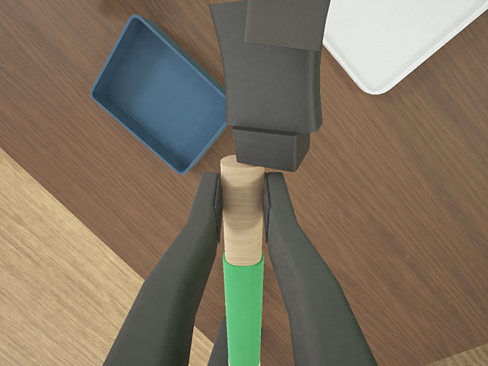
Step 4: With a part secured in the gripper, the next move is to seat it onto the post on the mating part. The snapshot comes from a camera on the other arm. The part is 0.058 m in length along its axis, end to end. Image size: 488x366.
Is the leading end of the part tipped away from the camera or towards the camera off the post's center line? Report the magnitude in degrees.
away, 7 deg

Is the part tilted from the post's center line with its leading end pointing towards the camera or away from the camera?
away

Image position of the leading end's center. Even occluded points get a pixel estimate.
[273, 155]

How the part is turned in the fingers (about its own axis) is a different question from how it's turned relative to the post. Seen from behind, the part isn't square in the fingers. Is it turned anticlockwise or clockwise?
clockwise

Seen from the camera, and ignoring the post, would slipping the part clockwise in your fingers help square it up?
No

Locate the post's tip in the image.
[242, 160]

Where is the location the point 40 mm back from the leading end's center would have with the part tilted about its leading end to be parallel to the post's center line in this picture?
[278, 55]

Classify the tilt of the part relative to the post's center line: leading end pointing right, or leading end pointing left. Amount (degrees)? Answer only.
right, 5 deg

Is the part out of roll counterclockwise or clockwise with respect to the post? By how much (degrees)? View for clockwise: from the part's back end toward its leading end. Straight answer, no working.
clockwise, 27 deg

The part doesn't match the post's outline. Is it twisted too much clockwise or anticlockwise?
clockwise

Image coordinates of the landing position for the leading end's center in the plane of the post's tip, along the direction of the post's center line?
[273, 161]

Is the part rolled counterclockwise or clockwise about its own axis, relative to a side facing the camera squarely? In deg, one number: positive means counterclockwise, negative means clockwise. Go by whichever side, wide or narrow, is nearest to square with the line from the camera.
-23

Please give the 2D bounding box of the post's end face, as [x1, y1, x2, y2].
[220, 154, 264, 167]

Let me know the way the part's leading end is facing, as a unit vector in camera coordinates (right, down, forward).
[0.10, 0.82, 0.57]
